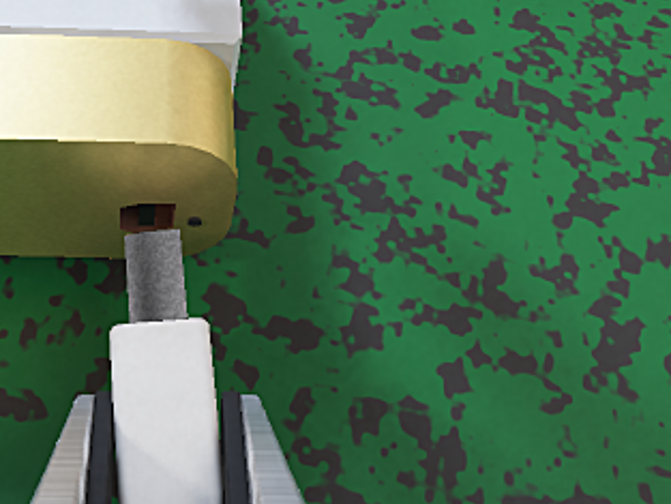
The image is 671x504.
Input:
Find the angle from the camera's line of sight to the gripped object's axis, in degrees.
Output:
75
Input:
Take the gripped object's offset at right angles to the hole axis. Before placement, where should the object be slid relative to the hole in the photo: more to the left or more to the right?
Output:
It should be slid more to the left.
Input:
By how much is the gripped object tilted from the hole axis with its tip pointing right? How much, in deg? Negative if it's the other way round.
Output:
-5
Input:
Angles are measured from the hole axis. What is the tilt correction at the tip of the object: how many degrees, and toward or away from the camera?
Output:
14° away from the camera
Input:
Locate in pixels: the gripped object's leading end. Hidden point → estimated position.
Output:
[151, 237]
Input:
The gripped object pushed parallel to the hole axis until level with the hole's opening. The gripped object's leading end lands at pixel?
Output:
[152, 217]
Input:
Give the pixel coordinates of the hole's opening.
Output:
[147, 219]
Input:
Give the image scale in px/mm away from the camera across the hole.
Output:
3.8
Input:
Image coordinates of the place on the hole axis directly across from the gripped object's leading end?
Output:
[146, 239]
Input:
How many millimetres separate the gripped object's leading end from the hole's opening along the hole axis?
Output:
3 mm
